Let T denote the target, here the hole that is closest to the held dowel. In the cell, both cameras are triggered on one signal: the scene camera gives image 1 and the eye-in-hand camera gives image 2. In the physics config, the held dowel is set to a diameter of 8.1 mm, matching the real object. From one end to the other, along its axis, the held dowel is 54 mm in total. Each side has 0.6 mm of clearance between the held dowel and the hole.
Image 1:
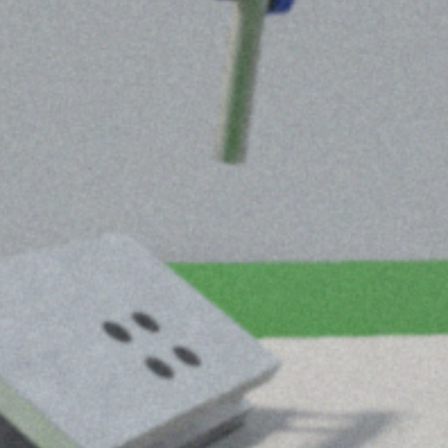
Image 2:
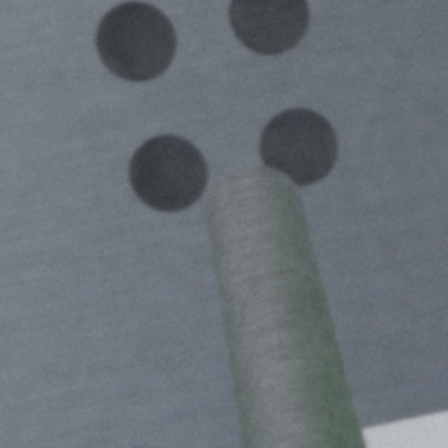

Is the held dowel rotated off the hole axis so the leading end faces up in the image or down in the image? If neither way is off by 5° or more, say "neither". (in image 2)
Up

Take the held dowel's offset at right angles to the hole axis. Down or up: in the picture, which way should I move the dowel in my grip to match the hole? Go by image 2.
down

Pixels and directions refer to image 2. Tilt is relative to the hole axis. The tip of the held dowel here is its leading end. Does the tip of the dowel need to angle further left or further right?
Further right

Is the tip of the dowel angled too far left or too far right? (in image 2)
Too far left
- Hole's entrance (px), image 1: [117, 332]
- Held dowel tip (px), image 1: [228, 160]
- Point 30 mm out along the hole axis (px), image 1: [169, 241]
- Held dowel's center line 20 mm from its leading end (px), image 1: [240, 75]
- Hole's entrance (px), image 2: [298, 147]
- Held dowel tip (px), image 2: [254, 208]
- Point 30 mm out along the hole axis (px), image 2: [283, 187]
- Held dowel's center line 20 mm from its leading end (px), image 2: [283, 346]
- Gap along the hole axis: 56.3 mm
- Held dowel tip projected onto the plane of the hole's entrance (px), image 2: [291, 126]
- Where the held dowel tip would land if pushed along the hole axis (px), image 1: [124, 337]

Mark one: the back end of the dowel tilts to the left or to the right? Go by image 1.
left

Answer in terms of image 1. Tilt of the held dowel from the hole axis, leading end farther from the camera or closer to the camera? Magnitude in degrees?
2.7° closer
